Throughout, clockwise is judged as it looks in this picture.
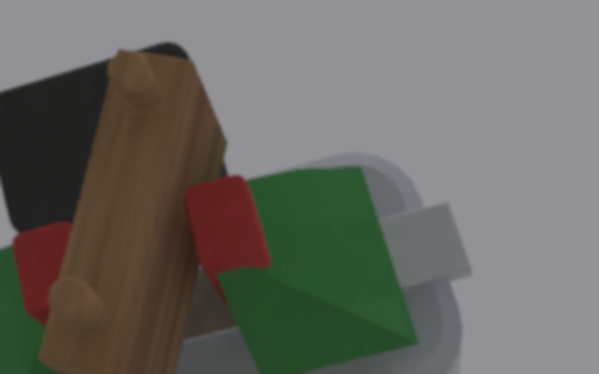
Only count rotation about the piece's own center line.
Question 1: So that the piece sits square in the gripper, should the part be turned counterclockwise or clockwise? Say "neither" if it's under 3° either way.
Counterclockwise
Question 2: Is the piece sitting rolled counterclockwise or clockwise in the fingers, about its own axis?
Clockwise
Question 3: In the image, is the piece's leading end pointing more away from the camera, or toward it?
Toward
